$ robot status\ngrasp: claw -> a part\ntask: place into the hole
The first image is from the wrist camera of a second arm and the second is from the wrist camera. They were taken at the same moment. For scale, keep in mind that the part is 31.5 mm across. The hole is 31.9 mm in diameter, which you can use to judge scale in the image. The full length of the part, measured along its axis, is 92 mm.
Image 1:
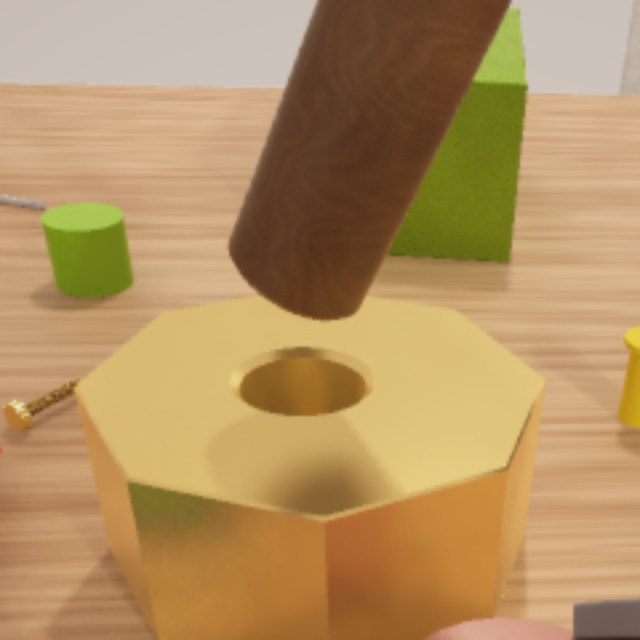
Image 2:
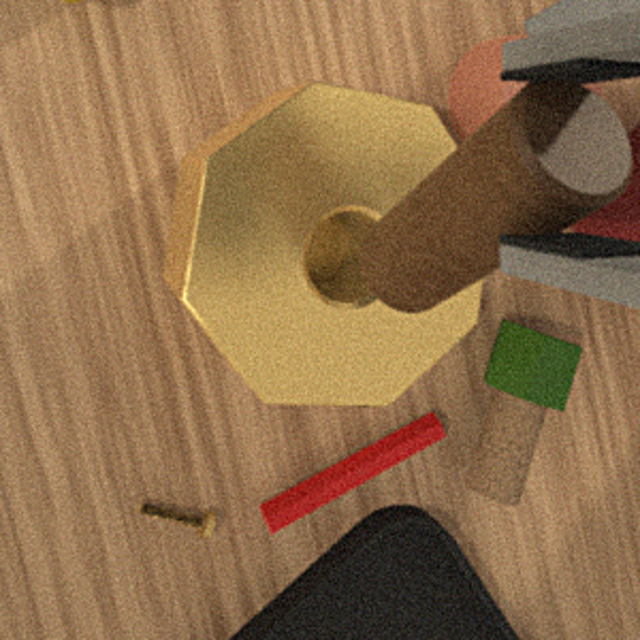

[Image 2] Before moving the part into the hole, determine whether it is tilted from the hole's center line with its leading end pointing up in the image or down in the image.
down
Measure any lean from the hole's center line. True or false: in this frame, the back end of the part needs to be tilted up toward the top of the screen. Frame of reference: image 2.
False
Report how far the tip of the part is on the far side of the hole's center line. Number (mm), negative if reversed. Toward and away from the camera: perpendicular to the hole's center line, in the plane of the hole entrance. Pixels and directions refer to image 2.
6.1
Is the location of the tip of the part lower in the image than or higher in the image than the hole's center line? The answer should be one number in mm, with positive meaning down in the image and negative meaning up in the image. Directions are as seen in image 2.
-2.8
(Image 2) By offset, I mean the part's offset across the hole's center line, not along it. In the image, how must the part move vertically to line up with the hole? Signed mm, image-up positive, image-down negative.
-2.8 mm
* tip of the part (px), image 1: x=293, y=280
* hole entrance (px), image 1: x=302, y=379
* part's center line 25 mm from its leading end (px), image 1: x=337, y=177
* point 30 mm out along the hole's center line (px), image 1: x=296, y=258
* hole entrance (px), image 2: x=352, y=257
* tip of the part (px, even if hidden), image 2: x=404, y=265
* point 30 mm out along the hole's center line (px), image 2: x=387, y=269
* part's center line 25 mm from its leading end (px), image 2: x=440, y=238
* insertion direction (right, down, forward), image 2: [-0.40, 0.01, 0.92]
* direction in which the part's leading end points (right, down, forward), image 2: [-0.39, 0.43, 0.81]
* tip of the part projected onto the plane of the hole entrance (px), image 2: x=370, y=254
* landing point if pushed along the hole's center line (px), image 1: x=299, y=392
